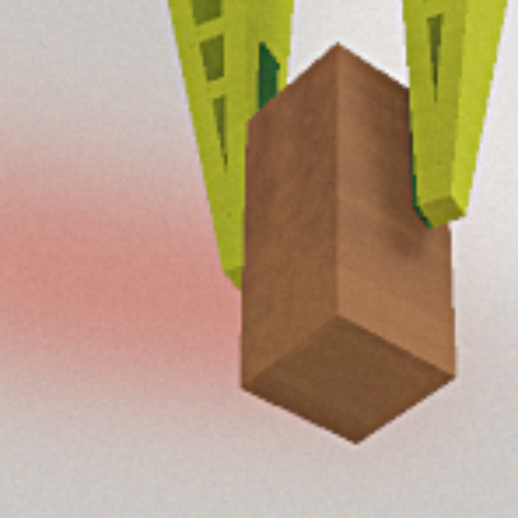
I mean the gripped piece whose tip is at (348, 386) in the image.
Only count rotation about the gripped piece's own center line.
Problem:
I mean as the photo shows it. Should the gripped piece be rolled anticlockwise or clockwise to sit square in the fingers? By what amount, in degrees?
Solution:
clockwise, 22°
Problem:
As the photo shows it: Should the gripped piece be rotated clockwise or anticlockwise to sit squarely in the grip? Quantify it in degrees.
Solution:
clockwise, 22°
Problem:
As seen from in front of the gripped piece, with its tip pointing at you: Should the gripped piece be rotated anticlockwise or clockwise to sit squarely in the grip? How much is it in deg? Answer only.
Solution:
clockwise, 22°
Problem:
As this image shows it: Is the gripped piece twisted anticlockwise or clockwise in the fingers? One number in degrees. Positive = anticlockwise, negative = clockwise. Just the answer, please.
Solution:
22
